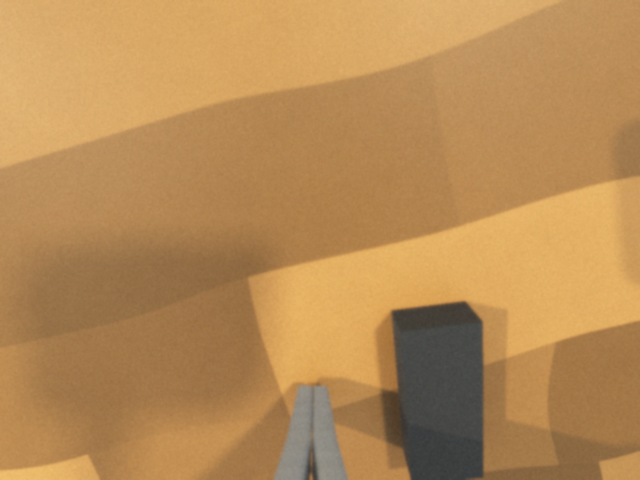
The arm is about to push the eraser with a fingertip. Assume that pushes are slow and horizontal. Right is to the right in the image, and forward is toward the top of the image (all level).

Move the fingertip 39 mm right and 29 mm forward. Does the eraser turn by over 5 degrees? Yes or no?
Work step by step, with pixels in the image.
The push goes from [312, 404] to [458, 315].
In the image, it goes mostly right.
The center of mass is at [438, 395].
The push's line passes above the center of mass.
Pushing right, above the center of mass, turns it clockwise.
Answer: Yes
